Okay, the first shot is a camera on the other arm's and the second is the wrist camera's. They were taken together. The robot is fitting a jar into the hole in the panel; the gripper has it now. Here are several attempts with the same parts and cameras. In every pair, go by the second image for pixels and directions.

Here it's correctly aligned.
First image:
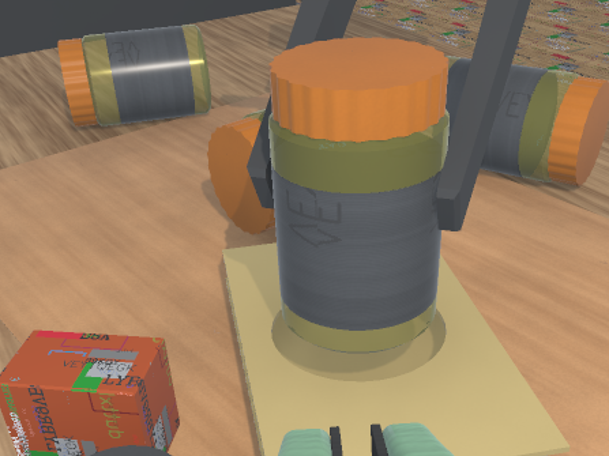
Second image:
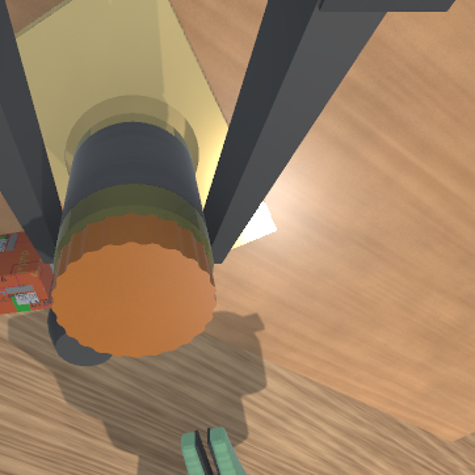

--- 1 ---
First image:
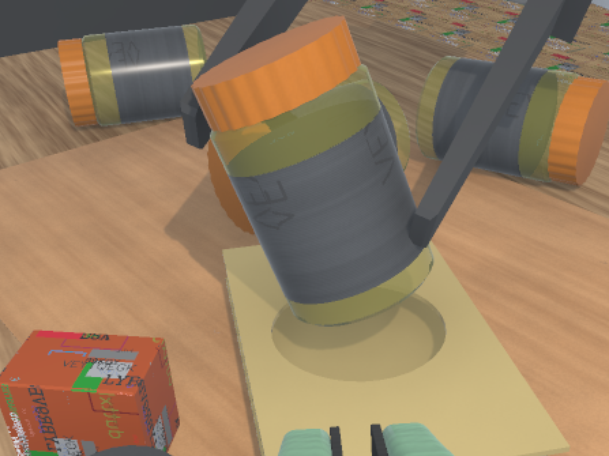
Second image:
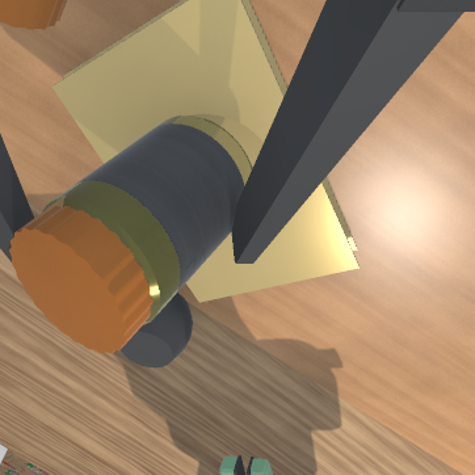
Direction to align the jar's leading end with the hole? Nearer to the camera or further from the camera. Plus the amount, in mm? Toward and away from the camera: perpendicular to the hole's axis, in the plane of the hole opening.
further, 8 mm

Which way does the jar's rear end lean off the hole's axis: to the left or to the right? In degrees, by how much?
left, 20°

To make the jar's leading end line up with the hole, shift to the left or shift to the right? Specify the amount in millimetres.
right, 3 mm

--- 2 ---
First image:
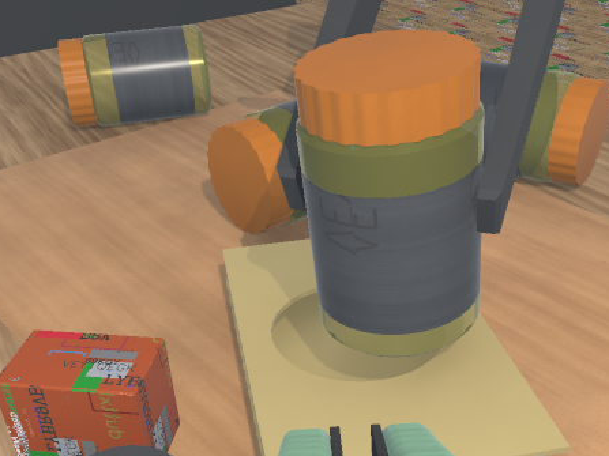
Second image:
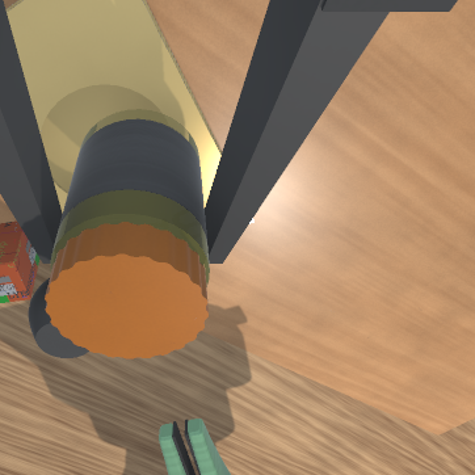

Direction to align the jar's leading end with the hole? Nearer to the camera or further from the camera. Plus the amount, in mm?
0 mm

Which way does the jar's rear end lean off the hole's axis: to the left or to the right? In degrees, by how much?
left, 4°

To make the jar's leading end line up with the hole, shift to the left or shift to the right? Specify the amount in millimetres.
left, 13 mm

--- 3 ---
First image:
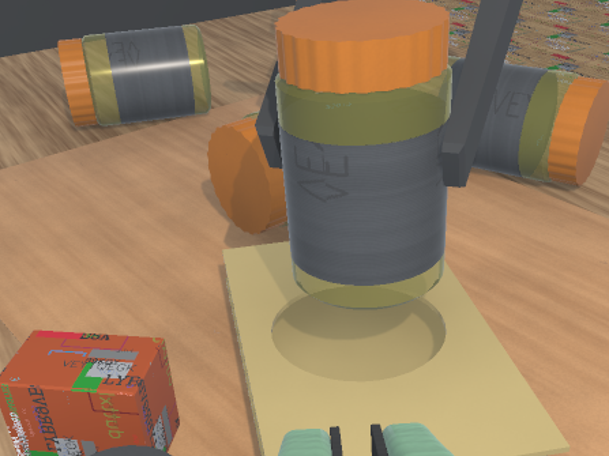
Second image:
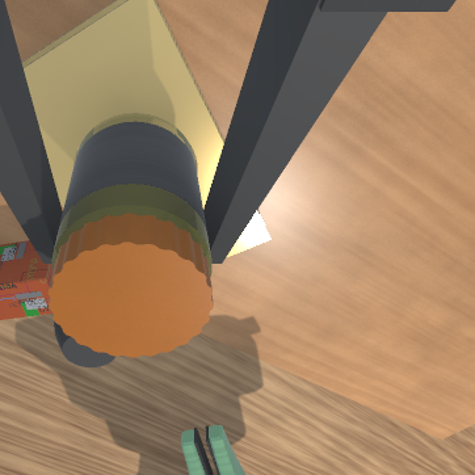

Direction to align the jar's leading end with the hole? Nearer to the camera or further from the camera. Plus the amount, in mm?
further, 11 mm

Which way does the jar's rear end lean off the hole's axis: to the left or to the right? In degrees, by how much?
left, 2°
